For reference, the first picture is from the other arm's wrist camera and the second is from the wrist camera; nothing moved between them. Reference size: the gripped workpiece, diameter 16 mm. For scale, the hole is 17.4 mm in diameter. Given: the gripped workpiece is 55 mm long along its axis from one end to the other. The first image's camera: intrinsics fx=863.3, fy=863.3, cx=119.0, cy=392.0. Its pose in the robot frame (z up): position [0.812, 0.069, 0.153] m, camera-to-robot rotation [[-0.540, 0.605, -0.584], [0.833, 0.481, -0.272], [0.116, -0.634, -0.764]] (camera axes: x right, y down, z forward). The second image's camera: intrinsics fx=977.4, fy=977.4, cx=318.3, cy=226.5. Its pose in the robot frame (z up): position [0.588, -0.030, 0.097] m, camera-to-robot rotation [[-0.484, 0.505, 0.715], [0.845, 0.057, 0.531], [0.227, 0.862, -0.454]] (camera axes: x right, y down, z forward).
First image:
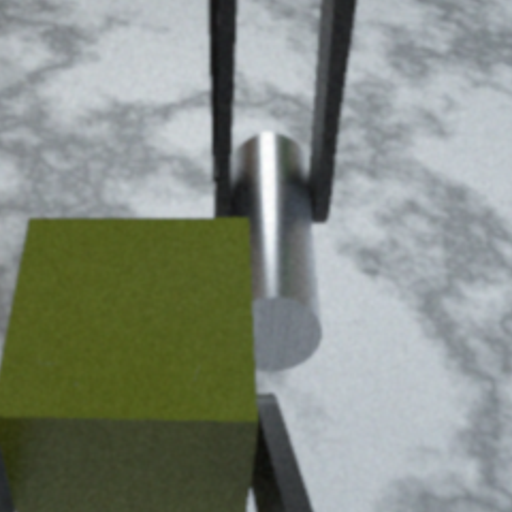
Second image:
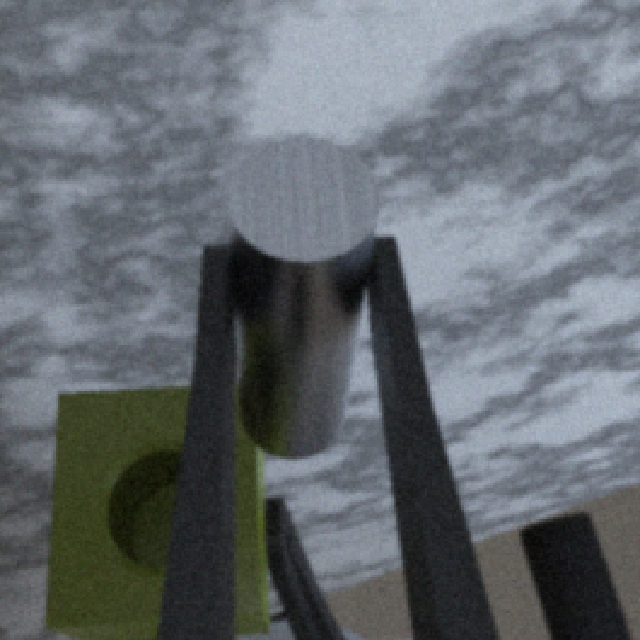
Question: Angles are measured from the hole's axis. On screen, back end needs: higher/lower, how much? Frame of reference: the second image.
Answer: Lower, 7°
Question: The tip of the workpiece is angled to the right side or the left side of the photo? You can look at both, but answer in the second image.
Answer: It is angled to the left side.
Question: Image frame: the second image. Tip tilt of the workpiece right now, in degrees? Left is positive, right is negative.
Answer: +2°
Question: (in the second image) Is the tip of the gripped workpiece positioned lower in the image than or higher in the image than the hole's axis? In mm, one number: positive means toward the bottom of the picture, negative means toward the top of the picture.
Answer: -13.7
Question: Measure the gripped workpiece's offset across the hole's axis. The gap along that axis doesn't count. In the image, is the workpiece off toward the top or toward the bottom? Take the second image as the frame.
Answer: Top
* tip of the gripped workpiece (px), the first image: (272, 335)
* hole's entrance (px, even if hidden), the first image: (150, 297)
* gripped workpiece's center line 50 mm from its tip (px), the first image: (268, 180)
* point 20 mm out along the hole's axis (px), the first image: (155, 212)
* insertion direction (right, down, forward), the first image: [-0.06, 0.78, -0.63]
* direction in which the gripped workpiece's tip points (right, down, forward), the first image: [-0.11, 0.69, -0.71]
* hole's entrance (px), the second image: (164, 506)
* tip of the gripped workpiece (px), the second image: (293, 409)
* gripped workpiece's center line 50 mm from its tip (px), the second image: (302, 223)
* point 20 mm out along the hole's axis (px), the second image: (144, 476)
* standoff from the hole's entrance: 3.9 mm
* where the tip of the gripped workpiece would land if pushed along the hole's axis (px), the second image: (293, 416)
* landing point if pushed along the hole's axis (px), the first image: (273, 353)
